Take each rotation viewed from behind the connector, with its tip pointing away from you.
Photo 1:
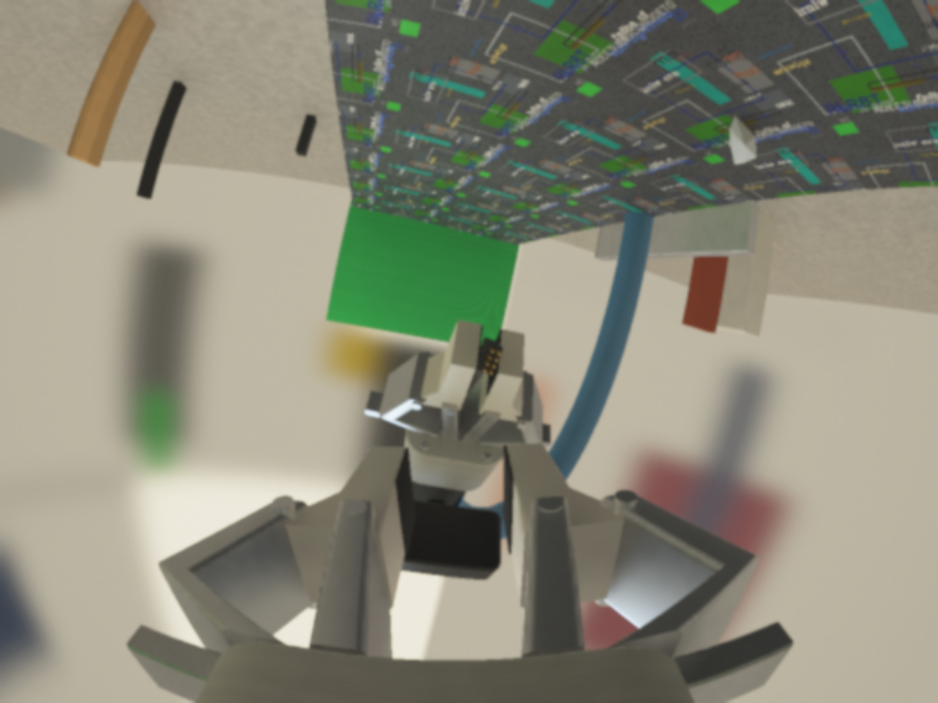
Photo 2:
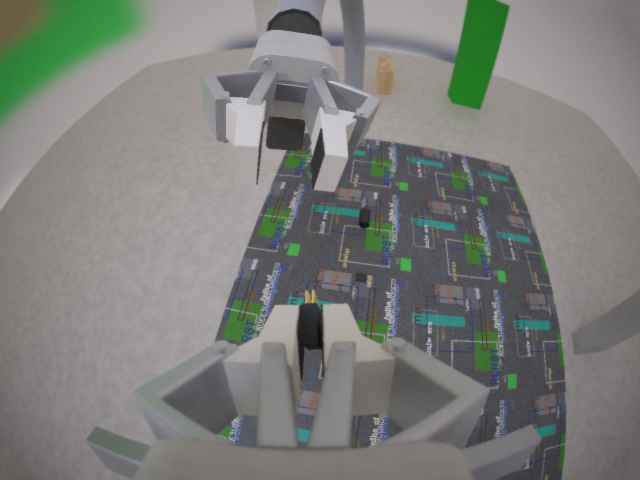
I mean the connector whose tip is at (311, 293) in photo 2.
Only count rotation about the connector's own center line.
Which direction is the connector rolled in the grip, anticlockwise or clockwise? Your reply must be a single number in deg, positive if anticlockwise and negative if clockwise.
8.7
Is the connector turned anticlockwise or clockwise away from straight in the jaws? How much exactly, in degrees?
8.7 degrees anticlockwise
